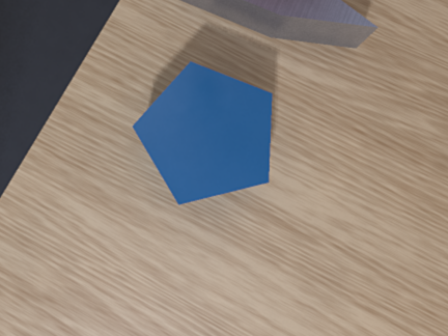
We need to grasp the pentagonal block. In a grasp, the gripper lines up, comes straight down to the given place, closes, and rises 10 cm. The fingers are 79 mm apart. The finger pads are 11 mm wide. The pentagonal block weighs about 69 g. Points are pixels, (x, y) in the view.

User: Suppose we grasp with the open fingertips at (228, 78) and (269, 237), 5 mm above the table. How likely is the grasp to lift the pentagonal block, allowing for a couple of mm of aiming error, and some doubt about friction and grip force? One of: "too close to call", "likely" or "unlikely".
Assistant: too close to call
